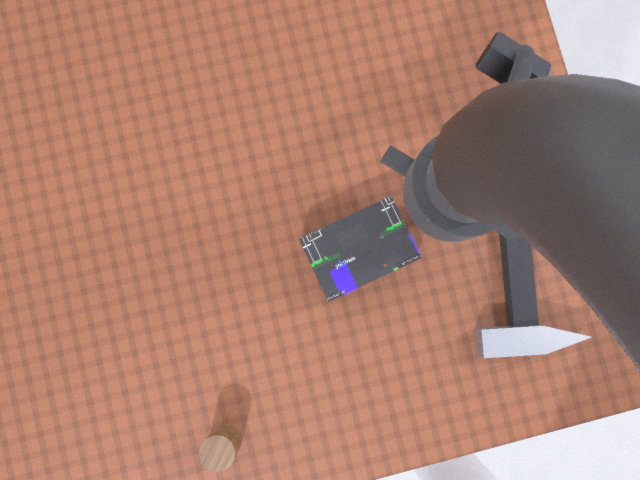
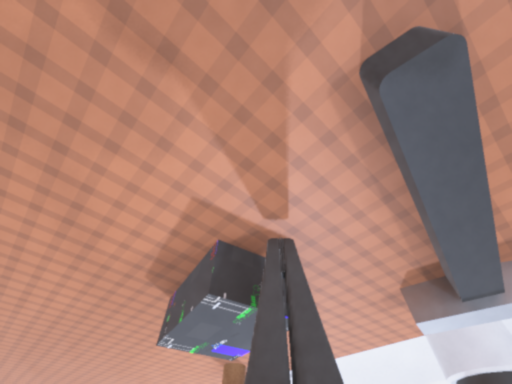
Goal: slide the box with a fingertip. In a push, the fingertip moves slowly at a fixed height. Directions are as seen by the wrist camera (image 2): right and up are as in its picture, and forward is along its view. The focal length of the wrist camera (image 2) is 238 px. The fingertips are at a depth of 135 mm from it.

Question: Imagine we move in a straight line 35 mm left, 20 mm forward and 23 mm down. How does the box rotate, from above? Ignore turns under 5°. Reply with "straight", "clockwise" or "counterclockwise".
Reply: counterclockwise
